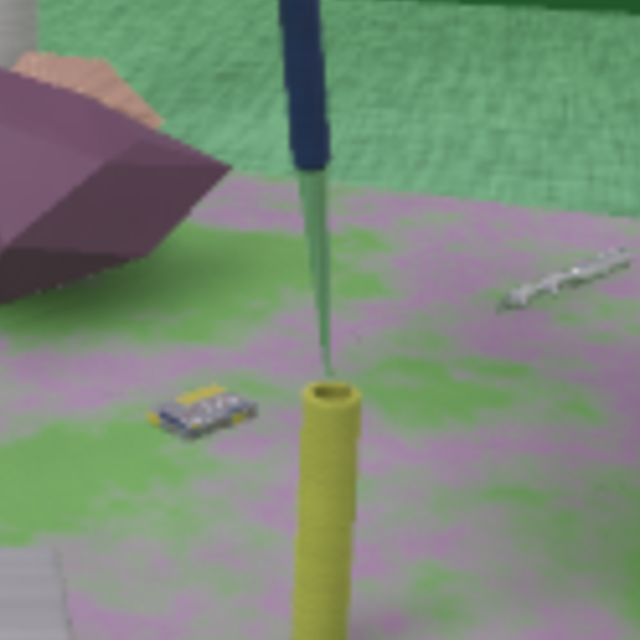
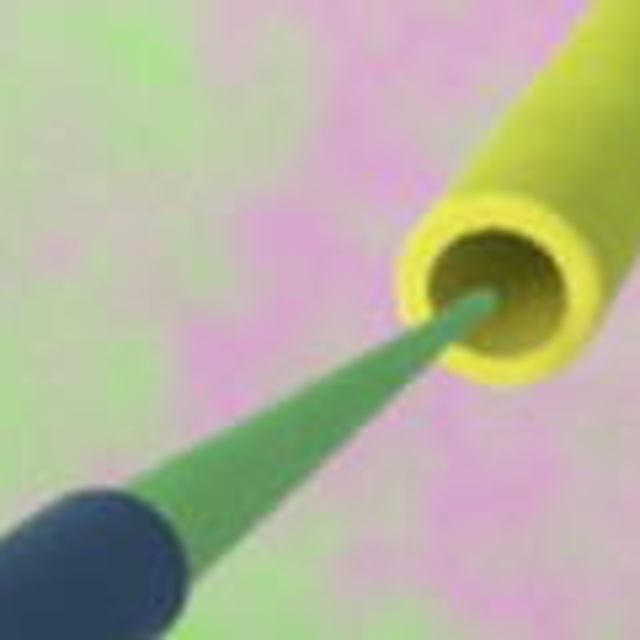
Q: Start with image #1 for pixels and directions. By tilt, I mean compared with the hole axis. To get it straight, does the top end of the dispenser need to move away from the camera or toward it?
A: Away

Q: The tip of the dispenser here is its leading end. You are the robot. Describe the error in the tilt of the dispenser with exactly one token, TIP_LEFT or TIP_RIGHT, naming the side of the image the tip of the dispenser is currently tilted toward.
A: TIP_RIGHT

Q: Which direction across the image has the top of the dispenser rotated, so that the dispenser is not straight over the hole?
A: Left

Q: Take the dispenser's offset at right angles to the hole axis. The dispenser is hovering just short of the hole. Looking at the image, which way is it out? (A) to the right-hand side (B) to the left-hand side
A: B
